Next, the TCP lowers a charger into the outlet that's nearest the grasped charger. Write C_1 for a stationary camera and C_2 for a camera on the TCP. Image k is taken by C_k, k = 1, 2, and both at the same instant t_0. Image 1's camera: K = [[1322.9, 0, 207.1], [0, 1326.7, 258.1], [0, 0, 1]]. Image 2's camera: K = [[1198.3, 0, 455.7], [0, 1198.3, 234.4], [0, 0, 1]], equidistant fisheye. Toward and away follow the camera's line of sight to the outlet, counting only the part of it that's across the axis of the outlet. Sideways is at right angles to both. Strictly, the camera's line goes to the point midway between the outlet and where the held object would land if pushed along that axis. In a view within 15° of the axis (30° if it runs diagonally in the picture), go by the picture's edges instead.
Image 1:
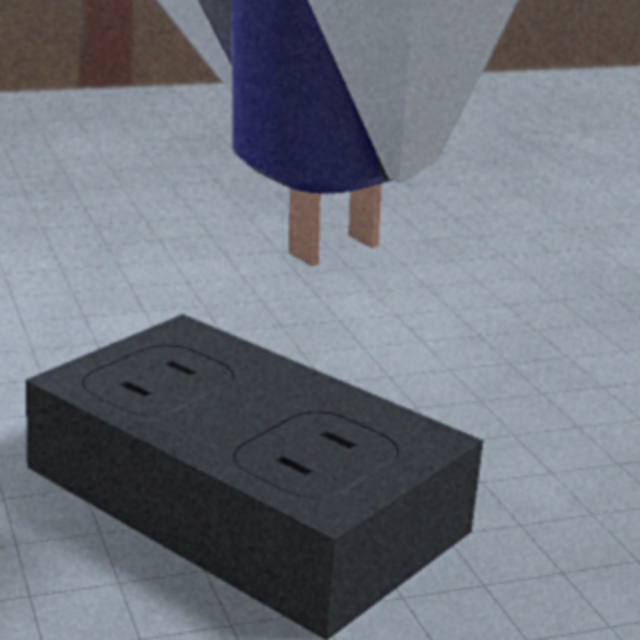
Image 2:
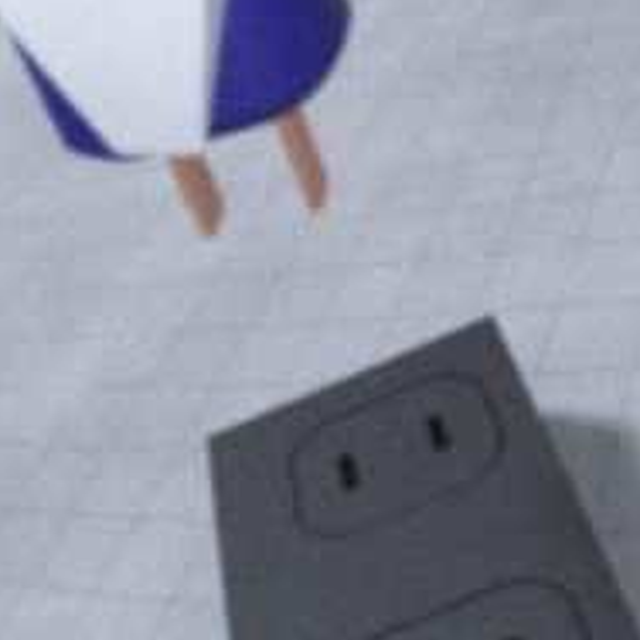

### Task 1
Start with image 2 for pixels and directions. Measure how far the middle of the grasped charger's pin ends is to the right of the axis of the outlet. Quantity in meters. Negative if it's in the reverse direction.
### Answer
0.0004
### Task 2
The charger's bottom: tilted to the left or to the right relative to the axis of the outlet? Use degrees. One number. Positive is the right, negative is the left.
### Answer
-3.4
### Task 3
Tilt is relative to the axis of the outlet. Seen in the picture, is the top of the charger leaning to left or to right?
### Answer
right
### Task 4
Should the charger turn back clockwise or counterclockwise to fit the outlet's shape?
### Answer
counterclockwise
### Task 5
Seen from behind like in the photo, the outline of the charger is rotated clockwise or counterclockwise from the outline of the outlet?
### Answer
clockwise
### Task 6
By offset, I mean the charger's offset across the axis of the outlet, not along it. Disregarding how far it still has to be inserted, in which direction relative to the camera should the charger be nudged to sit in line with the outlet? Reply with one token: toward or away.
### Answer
toward
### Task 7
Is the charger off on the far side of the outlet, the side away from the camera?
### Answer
Yes
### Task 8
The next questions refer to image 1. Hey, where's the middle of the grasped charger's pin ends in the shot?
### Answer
(333, 251)
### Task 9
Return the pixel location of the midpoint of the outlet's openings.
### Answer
(316, 452)
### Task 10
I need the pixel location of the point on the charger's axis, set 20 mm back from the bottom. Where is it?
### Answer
(337, 137)
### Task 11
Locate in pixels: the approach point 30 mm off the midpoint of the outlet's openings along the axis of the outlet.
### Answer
(328, 298)
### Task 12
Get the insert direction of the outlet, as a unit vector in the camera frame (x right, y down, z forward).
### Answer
[-0.03, 0.92, 0.38]
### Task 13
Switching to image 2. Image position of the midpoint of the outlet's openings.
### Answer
(392, 451)
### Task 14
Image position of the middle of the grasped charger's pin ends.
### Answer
(267, 210)
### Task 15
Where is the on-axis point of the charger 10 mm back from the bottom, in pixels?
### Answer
(235, 135)
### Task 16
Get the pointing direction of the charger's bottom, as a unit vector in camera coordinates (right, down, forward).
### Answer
[0.28, 0.79, 0.54]
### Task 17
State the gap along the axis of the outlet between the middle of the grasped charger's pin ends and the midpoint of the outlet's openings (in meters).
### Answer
0.0389 m
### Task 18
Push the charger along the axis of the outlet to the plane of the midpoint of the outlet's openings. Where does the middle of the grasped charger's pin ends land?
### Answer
(394, 447)
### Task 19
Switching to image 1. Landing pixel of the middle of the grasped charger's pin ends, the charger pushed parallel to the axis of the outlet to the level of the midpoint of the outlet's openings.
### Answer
(318, 454)
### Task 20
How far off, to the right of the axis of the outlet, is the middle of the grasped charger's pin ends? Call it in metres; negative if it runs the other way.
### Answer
0.0003
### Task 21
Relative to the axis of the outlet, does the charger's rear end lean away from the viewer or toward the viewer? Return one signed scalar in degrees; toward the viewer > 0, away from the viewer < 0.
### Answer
2.6
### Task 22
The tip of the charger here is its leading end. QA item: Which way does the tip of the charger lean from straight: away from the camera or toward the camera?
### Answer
The tip leans 2.6° away from the camera.
